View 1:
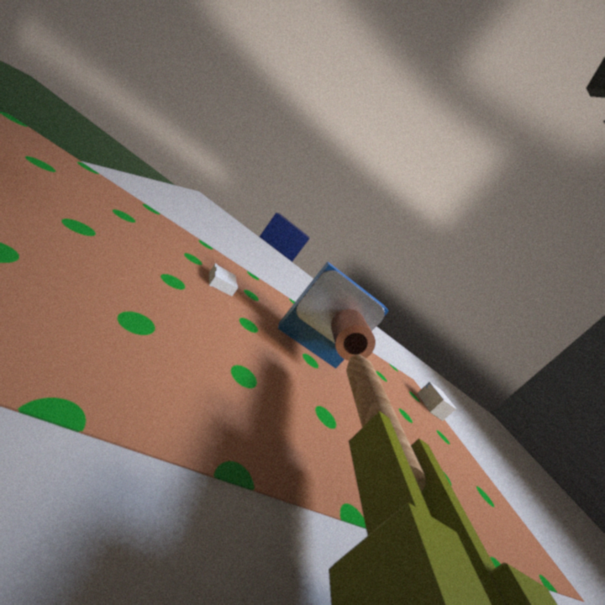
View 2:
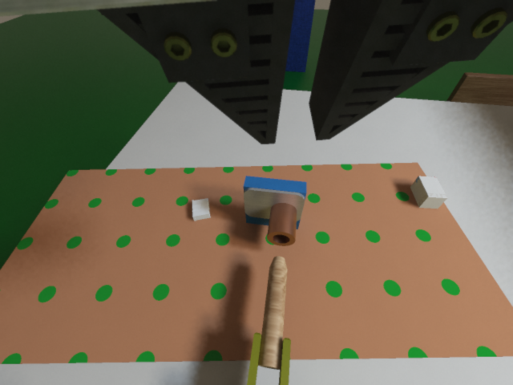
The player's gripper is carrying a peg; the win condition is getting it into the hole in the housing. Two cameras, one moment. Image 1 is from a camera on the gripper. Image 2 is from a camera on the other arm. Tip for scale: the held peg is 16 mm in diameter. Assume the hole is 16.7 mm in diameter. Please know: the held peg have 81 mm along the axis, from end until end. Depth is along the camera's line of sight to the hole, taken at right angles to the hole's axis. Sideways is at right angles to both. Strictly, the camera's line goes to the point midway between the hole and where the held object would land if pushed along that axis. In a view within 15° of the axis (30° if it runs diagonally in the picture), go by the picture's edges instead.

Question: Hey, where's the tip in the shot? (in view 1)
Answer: (356,361)

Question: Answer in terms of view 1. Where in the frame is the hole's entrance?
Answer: (355,343)

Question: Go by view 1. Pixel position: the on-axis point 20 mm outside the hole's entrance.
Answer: (361,358)

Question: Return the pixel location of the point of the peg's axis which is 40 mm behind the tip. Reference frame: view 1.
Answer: (372,403)

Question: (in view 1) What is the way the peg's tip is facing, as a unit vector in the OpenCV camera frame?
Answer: [0.00, -0.31, 0.95]

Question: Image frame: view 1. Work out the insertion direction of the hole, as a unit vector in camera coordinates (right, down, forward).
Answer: [0.00, -0.31, 0.95]

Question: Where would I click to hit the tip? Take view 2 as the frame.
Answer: (279,258)

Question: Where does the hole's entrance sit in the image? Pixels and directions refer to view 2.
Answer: (281,239)

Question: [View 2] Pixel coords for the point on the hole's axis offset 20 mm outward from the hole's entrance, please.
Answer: (279,258)

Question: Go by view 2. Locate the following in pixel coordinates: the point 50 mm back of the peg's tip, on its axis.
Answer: (273,318)

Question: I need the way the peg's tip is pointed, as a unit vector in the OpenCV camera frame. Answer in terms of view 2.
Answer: [0.16, -0.76, 0.64]

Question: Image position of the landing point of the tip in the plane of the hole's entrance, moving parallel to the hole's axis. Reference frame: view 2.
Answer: (280,241)

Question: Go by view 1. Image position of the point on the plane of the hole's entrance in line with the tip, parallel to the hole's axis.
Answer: (351,348)

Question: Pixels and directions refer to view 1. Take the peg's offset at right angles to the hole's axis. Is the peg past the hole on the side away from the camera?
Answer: Yes

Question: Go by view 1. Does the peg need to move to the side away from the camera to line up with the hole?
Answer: No
